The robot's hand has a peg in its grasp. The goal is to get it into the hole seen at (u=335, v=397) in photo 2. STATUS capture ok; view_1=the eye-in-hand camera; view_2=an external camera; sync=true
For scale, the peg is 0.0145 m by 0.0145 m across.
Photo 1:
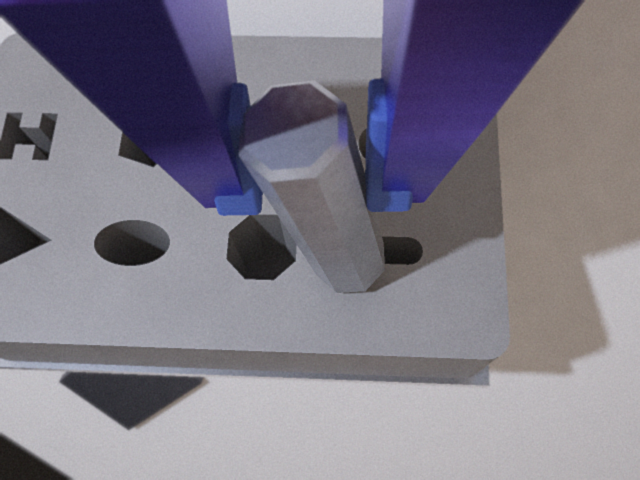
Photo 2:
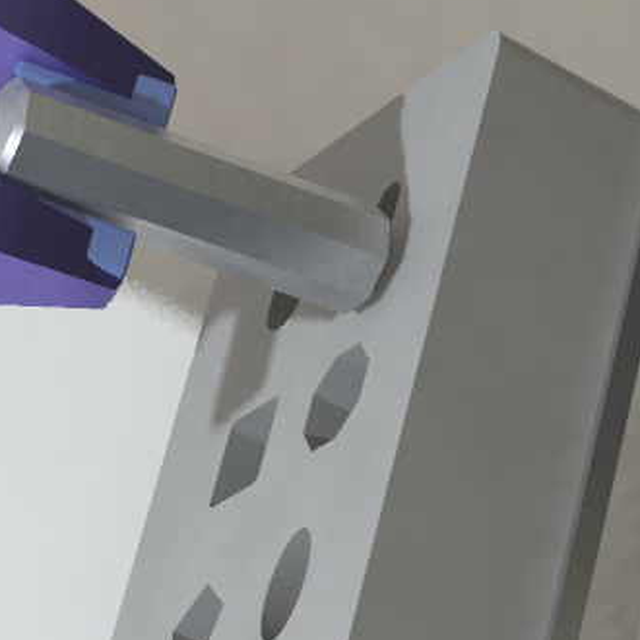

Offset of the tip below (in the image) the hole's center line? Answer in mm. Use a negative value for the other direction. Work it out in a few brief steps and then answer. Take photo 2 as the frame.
Tip at x=367, y=262, hole at x=335, y=397
Gap along the axis ≈ 2.0 mm
Pushed straight in, it lands at x=379, y=268
Its miss has a component of 134.5 px toward the top of the picture
Scale that way ≈ 7.33 px/mm
Offset = 134.5 / 7.33 = 18.3 mm
Final answer: -18.3
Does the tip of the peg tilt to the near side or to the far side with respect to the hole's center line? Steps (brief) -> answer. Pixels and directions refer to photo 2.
If it were straight, the peg would be seen about 69° from end-on
It's seen about 65° from end-on
Its rear end leans 69 - 65 = 4° to the near side, so its tip points to the far side
Final answer: far side
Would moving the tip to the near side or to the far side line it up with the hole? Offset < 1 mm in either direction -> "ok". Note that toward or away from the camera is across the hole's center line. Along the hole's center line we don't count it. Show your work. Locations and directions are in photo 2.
Photo 2: tip at x=367, y=262, hole at x=335, y=397
Photo 1: tip at x=350, y=260, hole at x=261, y=246
Let g be the gap along the axis, d the offset away from photo 2's camera, and s the offset downward in photo 2
s ≈ -18.4 mm
In photo 2 it looks 4.3 mm out along the axis: 0.93 g + 0.36 d + 0.01 s = 4.3
In photo 1 it looks 16.7 mm across the axis (right is positive): 0.8 d - 0.6 s = 16.7
Solving: g = 2.1 mm, d = 7.1 mm
Final answer: near side
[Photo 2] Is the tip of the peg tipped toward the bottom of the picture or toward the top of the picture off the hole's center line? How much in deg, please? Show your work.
Tip at x=367, y=262
50 mm back along its center line: x=41, y=147
If it were straight, that would be at x=51, y=99
The difference has a component of 47.4 px toward the bottom of the picture
At about 7.62 px/mm, that's 47.4 / 7.62 = 6.2 mm
Its rear end leans asin(6.2 / 50) = 7° that way, so its tip points toward the top of the picture
Final answer: up, 7 deg
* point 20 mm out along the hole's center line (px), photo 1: x=249, y=211
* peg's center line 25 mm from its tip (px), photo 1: x=331, y=216
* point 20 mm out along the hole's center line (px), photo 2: x=210, y=335
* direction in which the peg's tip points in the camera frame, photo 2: [0.84, 0.28, 0.46]
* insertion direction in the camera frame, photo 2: [0.82, 0.41, 0.39]
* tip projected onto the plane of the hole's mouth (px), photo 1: x=350, y=263
